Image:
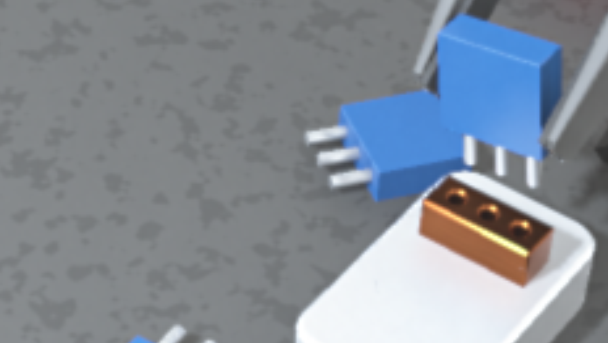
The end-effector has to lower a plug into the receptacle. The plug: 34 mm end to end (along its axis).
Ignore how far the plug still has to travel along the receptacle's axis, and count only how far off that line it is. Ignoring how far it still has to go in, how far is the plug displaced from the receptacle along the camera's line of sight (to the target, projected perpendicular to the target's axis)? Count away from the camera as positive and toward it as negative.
+4.3 mm

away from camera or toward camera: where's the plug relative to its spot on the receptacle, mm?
away from camera, 4.3 mm

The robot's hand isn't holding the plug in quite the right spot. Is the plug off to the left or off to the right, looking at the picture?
It's off to the right.

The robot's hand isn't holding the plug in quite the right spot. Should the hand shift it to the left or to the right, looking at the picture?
It should shift it to the left.

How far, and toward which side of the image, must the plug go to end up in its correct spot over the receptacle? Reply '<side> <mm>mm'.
left 1.7mm

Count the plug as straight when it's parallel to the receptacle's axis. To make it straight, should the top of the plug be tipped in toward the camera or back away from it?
It should be tipped 4 degrees in toward the camera.

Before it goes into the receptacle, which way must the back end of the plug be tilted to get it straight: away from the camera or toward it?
The back end must be tilted 4° toward the camera.

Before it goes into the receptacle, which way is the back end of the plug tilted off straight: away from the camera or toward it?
The back end is tilted 4° away from the camera.

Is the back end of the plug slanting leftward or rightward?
It slants leftward.

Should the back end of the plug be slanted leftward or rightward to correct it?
It should be slanted rightward.

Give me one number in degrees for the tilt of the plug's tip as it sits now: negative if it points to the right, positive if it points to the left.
-9°
